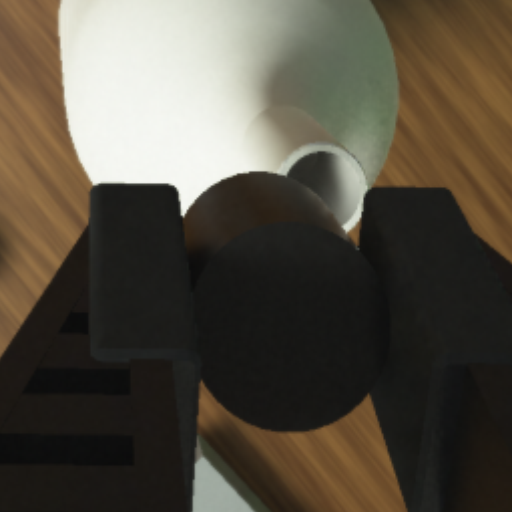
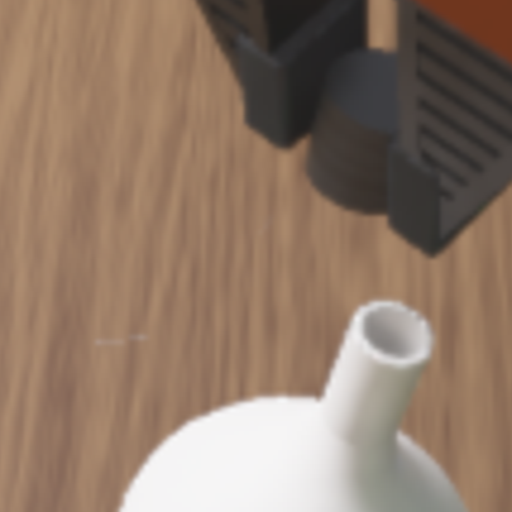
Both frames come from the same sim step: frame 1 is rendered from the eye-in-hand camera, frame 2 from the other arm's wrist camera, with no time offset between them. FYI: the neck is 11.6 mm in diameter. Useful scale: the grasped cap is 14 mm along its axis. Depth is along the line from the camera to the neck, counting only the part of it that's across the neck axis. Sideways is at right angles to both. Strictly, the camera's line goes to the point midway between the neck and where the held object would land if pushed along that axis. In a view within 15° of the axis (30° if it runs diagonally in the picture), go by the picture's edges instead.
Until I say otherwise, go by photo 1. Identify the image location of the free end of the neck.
(321, 191)
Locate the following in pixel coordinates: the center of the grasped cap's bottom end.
(258, 258)
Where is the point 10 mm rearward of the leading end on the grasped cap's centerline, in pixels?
(278, 304)
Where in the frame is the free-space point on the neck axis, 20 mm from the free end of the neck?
(380, 258)
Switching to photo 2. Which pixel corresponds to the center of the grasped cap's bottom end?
(365, 173)
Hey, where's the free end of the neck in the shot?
(393, 332)
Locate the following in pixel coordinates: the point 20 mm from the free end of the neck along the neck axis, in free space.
(434, 231)
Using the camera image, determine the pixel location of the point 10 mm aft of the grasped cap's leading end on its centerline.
(383, 116)
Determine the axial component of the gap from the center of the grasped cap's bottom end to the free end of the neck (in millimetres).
20.5 mm
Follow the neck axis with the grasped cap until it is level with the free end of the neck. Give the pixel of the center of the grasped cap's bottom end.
(328, 278)
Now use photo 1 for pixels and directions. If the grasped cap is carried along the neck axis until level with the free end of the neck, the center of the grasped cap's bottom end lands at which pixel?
(220, 189)
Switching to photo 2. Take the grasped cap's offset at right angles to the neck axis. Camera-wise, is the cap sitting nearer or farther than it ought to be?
farther
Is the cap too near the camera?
No
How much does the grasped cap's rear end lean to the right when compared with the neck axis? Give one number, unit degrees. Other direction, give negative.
-2
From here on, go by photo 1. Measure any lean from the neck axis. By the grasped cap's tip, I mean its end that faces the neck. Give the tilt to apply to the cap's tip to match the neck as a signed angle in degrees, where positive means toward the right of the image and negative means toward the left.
-2°
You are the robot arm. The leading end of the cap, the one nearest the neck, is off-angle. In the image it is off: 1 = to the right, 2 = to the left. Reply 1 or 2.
1
